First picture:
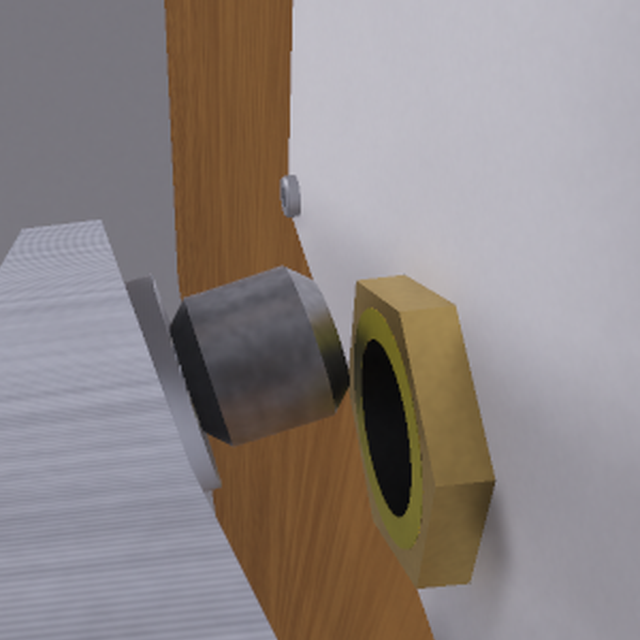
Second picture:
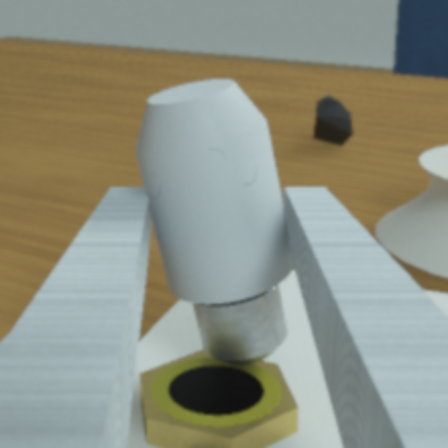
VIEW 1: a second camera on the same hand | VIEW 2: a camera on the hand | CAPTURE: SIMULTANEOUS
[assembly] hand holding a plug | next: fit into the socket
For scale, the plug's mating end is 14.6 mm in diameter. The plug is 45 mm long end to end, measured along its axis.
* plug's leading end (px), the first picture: (330, 332)
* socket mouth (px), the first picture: (384, 427)
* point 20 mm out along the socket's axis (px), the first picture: (153, 452)
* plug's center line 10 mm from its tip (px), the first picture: (227, 366)
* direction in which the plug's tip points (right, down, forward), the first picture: [0.94, -0.32, -0.10]
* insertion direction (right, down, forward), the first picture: [0.99, -0.12, -0.04]
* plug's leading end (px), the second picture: (247, 348)
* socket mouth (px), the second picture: (216, 389)
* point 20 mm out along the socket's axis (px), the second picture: (217, 272)
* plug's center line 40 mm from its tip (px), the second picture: (197, 121)
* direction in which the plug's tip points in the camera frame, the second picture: [0.21, 0.94, 0.27]
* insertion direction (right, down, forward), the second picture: [0.00, 0.96, 0.27]
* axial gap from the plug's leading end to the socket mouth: 2.4 mm
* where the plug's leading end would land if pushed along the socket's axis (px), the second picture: (247, 361)
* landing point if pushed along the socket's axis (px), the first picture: (356, 329)
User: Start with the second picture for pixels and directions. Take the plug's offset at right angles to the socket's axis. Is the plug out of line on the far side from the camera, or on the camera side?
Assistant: On the far side from the camera, 9.3 mm.
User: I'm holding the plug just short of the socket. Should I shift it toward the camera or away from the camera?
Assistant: I should shift it toward the camera.
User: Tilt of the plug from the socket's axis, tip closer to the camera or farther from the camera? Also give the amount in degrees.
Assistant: farther, 1 degree
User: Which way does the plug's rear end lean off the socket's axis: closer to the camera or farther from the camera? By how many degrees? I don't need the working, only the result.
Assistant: closer, 1 degree
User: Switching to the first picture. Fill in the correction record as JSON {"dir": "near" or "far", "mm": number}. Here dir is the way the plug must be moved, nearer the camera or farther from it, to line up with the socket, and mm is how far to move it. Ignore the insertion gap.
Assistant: {"dir": "near", "mm": 5.8}
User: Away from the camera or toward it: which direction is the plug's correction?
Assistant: Toward the camera.
